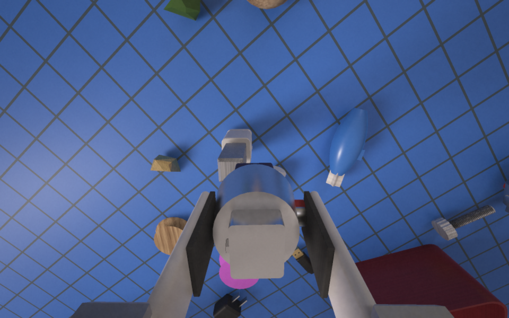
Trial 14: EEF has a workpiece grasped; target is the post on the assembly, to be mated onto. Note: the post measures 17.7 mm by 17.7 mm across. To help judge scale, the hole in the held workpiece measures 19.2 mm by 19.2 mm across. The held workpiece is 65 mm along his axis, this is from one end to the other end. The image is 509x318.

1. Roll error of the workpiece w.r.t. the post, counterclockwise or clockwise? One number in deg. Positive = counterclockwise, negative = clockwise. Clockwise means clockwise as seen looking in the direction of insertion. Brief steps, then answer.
Across its leading end, its midline runs from (236, 180) to (272, 179)
Matched to the post, that would run from (236, 180) to (272, 179)
So it's rolled about 0°
Final answer: 0

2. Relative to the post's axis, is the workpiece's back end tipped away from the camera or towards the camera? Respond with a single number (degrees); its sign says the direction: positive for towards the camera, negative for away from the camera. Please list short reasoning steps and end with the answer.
If it were straight, the workpiece would be seen about 25° from end-on
It's seen about 22° from end-on
Its back end leans 25 - 22 = 3° towards the camera, so its leading end points away from the camera
Final answer: 3

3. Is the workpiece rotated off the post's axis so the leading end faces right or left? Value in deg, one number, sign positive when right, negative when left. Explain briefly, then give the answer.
Leading end at (254, 180)
50 mm back along its center line: (256, 226)
If it were straight, that would be at (253, 231)
The difference has a component of 1.6 px right
At about 2.46 px/mm, that's 1.6 / 2.46 = 0.7 mm
Its back end leans asin(0.7 / 50) = 1° that way, so its leading end points left
Final answer: -1

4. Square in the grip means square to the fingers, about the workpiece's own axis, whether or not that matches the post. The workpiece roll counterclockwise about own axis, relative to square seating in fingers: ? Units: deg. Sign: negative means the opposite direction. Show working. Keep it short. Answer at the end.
Across its leading end, its midline runs from (236, 180) to (272, 179)
Square in the fingers, that would run from (236, 180) to (272, 179)
So it's rolled about 0°
Final answer: 0
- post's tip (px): (230, 171)
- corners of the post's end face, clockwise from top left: (218, 160), (241, 160), (242, 181), (220, 181)
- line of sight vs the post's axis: 23°
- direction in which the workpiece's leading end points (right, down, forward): [-0.01, -0.28, 0.96]
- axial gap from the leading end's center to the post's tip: 12.3 mm
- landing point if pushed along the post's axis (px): (254, 172)
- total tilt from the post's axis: 3°
